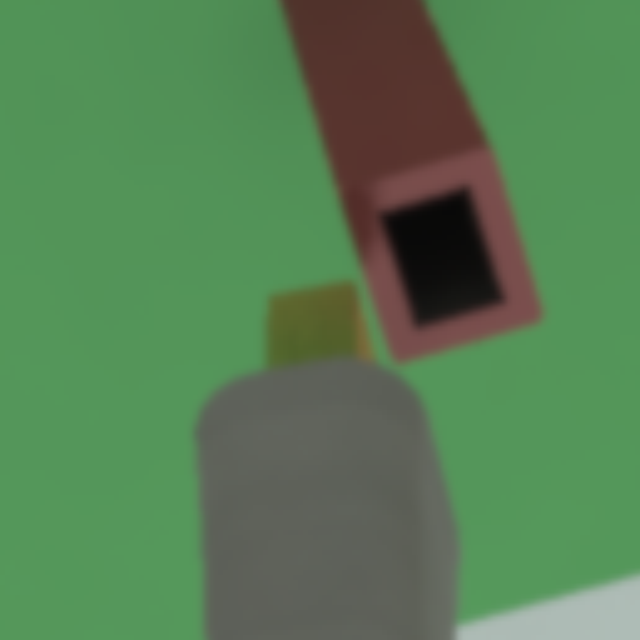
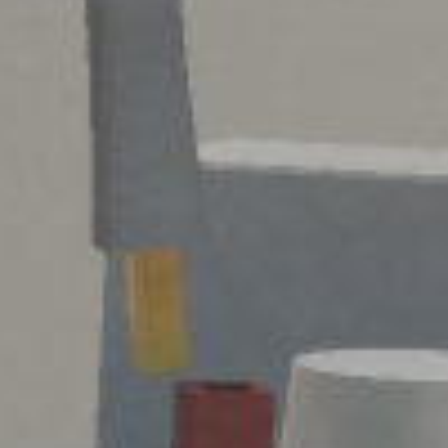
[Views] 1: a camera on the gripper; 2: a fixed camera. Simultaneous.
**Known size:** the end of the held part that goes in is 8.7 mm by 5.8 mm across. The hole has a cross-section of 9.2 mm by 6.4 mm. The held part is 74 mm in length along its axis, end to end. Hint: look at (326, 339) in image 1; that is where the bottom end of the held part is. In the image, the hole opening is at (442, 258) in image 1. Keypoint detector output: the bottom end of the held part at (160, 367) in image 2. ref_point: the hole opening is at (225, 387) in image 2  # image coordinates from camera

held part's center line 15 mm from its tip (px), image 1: (327, 475)
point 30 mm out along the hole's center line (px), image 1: (534, 505)
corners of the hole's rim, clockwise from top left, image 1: (376, 212), (470, 183), (507, 303), (415, 330)
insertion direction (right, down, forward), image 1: [0.03, -0.33, 0.94]
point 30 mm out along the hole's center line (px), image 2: (237, 158)
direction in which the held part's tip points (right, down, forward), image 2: [0.05, 0.99, 0.09]
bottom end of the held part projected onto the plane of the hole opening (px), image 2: (159, 389)
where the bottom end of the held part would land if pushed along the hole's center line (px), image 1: (320, 319)
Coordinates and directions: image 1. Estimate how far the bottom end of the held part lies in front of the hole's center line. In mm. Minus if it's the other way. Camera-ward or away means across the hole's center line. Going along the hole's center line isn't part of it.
-1.8
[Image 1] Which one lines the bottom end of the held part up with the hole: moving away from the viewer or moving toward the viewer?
toward
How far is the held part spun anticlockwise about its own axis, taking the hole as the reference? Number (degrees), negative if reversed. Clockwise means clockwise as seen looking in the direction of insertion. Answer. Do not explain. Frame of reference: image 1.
-3.0
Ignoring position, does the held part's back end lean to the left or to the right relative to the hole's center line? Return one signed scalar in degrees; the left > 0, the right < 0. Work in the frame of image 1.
+7.6
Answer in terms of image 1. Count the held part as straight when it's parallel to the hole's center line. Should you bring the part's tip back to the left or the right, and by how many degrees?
The left, 7.6°
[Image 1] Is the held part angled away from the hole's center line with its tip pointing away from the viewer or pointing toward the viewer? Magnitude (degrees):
2.2° toward
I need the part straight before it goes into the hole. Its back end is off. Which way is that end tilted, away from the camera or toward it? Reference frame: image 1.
Away from the camera.
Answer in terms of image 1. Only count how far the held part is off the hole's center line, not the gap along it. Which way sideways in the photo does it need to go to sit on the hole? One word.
right
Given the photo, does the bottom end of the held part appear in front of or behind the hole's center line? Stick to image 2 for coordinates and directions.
in front
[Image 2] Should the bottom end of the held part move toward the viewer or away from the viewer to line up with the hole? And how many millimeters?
3.6 mm away
